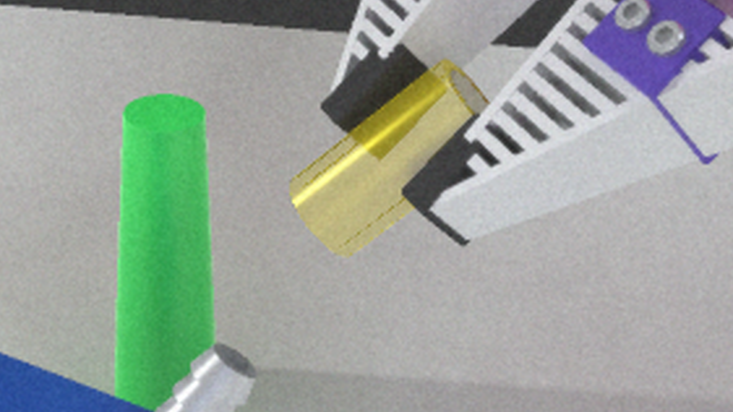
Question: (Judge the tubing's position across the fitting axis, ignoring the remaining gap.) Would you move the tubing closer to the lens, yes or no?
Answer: Yes

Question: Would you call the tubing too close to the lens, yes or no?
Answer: No

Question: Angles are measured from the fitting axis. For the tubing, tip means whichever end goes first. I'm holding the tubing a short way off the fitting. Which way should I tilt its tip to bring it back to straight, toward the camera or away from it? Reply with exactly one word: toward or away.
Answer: toward

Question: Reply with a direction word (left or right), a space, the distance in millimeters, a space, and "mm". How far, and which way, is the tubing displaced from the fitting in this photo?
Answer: left 3.4 mm

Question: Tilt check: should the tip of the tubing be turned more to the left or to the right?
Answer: right
